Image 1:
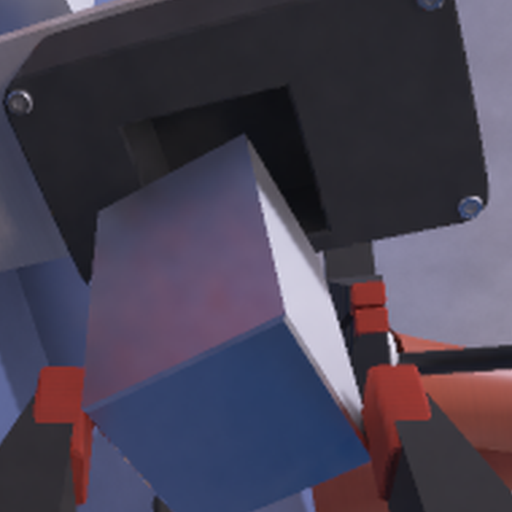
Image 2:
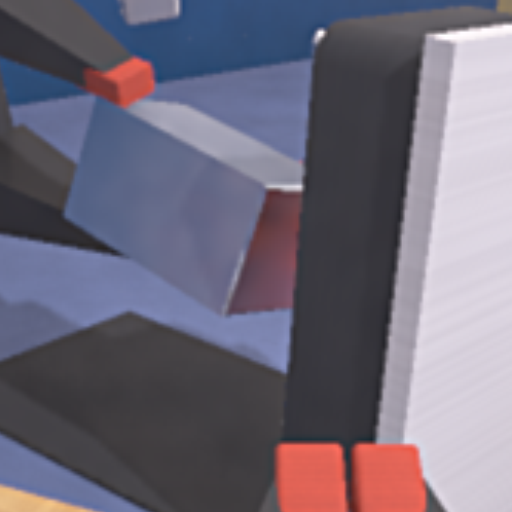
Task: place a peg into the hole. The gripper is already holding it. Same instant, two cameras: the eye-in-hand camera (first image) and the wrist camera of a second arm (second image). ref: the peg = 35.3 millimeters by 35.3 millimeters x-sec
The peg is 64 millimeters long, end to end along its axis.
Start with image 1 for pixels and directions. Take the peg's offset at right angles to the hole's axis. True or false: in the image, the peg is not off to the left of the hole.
False

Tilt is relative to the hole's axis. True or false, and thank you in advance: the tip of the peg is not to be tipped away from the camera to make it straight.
True

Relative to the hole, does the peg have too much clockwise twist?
No.

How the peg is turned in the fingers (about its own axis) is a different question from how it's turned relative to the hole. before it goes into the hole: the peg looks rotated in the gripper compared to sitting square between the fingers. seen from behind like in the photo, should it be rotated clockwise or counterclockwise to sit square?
clockwise

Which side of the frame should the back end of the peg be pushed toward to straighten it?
Left

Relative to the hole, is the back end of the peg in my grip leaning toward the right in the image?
Yes
